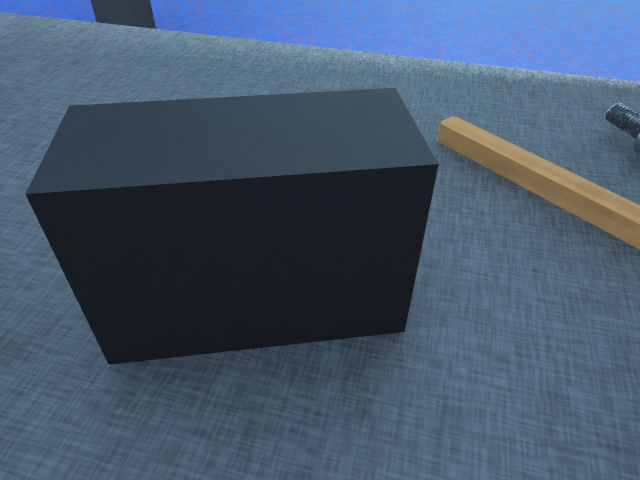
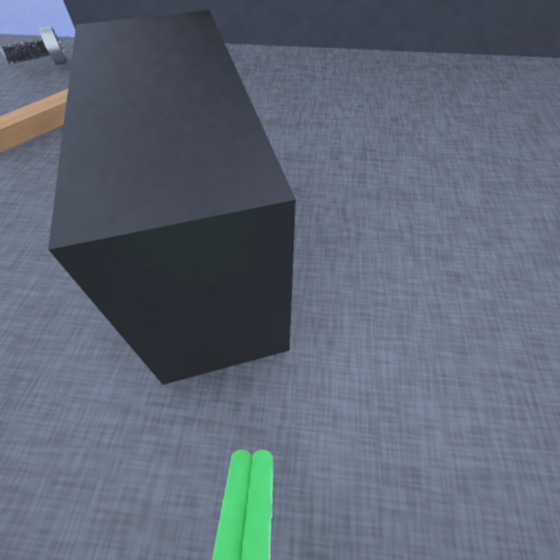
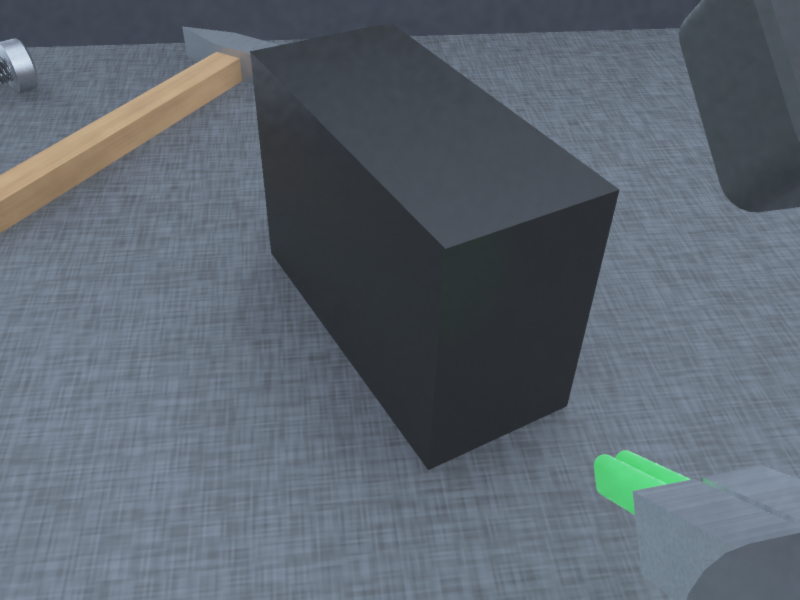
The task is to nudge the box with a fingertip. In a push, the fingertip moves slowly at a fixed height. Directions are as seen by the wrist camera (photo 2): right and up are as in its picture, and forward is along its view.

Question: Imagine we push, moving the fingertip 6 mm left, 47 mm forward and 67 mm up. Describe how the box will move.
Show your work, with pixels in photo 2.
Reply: The push goes from [252, 462] to [247, 266].
In photo 2, it goes mostly up.
The center of mass is at [186, 193]. Projected to the push's height, it's at [193, 216].
The push's line passes right of the center of mass.
Pushing up, right of the center of mass, turns it counterclockwise.
Answer: It slides, and turns counterclockwise by about 10° (seen from above).

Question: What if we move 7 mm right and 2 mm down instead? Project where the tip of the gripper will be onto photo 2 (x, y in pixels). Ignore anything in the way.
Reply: [274, 469]

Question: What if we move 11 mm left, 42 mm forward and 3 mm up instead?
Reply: [236, 407]

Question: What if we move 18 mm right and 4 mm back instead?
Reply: [307, 468]

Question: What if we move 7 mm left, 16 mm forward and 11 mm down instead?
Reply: [237, 469]

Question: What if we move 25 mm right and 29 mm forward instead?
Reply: [318, 426]

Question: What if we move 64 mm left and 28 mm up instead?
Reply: [59, 378]
